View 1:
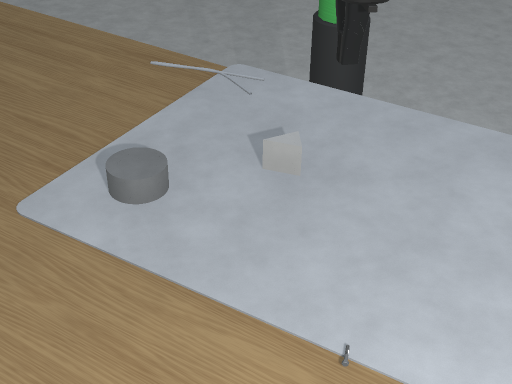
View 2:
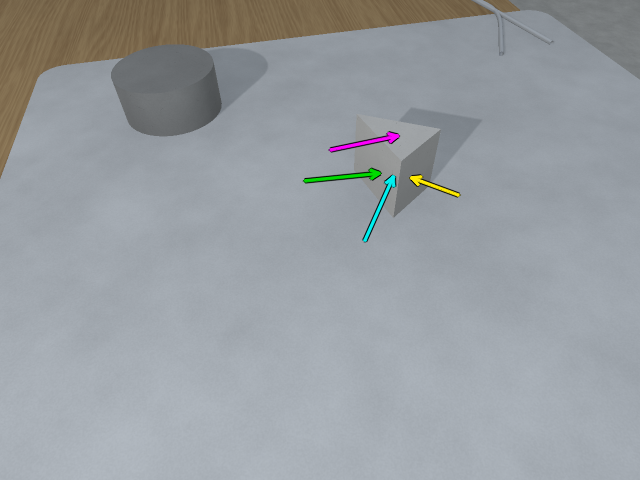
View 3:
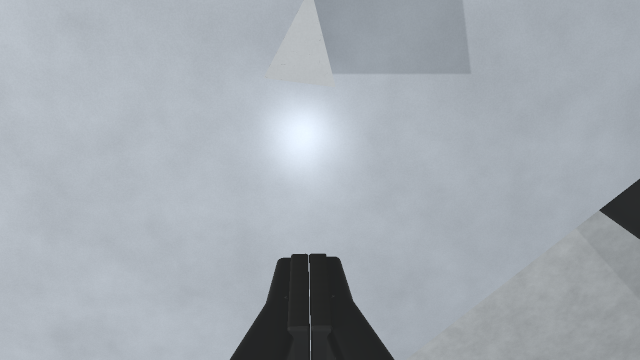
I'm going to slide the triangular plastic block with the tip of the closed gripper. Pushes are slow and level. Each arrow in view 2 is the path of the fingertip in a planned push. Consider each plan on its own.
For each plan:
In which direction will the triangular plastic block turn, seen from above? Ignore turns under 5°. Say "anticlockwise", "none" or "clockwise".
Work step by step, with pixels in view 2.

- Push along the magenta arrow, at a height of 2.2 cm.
Center of mass: [395, 163]
Path: [331, 149] to [397, 136]
Looking along the push, its line passes 1.7 cm left of the center of mass.
Pushing on the left turns it clockwise.
Answer: clockwise

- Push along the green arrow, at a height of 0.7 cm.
Center of mass: [395, 163]
Path: [305, 180] to [379, 173]
Looking along the push, its line passes 0.7 cm left of the center of mass.
Pushing on the left turns it clockwise.
Answer: clockwise
